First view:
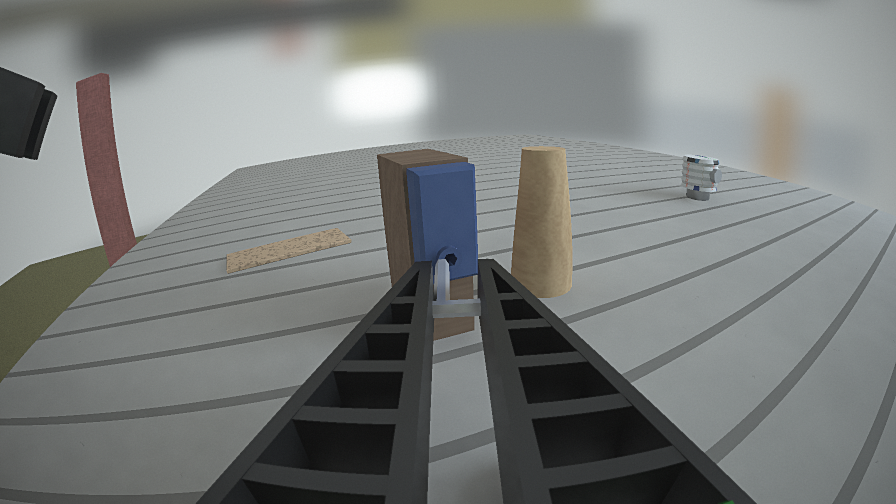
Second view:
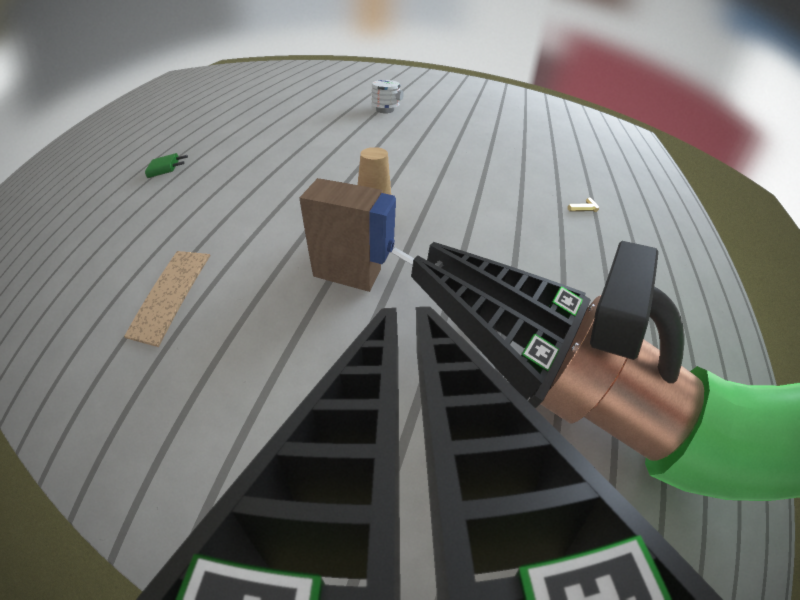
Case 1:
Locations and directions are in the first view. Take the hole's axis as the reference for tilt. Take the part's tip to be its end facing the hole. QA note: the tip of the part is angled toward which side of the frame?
Right
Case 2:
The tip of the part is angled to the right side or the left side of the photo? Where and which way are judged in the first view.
It is angled to the right side.
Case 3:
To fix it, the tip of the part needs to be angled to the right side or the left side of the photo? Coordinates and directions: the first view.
It needs to be angled to the left side.
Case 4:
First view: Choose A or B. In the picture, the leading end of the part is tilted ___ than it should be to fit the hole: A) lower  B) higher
B
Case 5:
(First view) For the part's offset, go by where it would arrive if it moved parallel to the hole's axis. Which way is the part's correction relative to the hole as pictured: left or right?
Right
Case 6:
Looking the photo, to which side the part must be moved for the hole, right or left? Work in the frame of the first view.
Right
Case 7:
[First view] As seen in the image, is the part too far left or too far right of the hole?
Too far left
